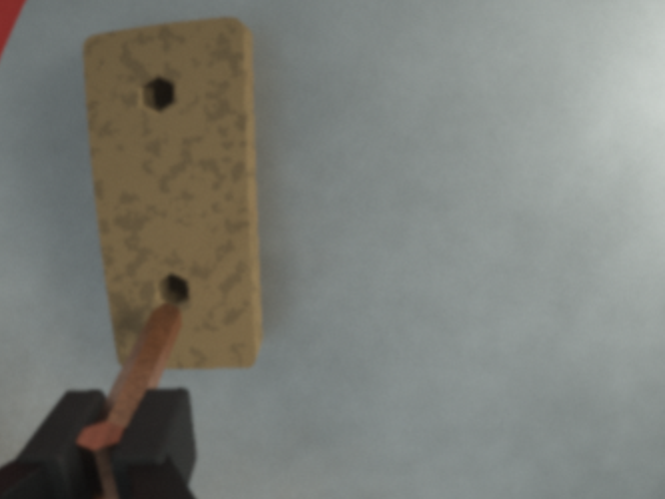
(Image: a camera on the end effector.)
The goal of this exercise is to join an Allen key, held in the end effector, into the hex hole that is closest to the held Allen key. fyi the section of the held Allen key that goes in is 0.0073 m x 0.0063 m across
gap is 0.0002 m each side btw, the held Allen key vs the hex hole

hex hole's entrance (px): (172, 290)
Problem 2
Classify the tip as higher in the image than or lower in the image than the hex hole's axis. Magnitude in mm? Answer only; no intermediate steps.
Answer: 4.2 mm lower
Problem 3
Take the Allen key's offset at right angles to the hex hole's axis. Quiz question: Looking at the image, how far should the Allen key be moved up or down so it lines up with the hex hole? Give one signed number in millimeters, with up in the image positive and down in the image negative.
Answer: +4.2 mm
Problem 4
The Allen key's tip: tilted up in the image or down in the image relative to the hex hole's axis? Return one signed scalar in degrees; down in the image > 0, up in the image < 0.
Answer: -2
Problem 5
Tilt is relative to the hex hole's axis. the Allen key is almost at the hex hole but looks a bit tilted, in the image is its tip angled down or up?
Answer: its tip is angled up.
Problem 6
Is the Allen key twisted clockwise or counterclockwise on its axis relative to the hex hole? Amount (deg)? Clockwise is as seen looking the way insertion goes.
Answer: 1 deg clockwise
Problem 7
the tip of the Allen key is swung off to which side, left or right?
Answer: left
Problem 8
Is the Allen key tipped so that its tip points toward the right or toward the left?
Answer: Its tip points toward the left.
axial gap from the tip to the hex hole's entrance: 5.7 mm
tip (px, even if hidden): (167, 316)
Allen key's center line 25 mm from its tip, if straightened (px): (132, 363)
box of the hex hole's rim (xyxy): [157, 275, 187, 305]
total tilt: 5 deg
